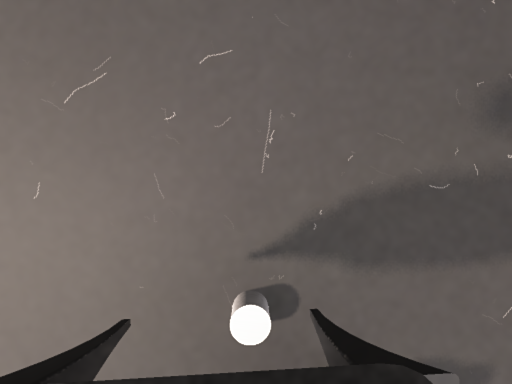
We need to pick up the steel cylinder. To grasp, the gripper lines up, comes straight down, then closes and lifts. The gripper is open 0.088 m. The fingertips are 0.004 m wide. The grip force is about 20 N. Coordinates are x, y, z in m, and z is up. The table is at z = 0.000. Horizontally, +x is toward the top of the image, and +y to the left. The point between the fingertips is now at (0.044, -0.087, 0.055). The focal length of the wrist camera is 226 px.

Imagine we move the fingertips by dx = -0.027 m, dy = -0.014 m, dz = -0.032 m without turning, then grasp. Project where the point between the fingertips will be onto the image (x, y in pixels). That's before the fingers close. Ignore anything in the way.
(249, 328)

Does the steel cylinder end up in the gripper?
No.
